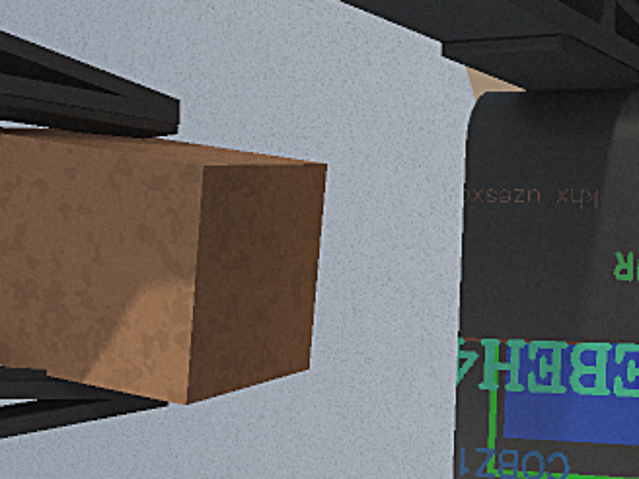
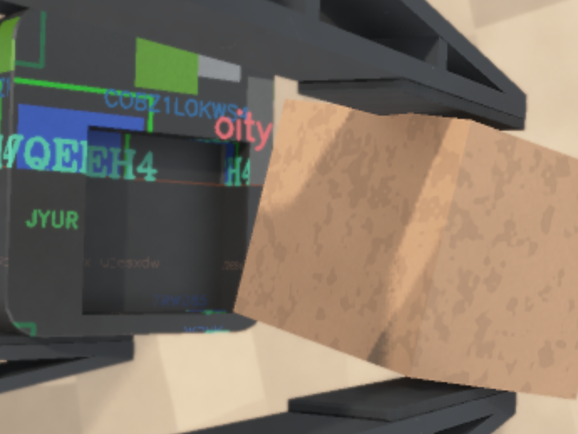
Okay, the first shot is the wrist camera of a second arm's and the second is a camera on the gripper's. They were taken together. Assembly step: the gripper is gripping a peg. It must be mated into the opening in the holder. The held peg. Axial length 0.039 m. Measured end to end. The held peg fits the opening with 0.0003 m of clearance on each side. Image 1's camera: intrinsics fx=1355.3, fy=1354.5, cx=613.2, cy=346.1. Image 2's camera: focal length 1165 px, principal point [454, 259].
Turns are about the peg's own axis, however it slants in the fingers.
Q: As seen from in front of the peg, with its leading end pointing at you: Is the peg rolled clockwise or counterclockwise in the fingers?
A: counterclockwise
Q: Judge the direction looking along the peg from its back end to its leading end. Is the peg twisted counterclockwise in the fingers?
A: no
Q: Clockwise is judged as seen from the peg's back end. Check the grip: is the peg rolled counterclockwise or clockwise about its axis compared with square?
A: clockwise
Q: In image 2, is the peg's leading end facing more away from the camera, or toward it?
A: away
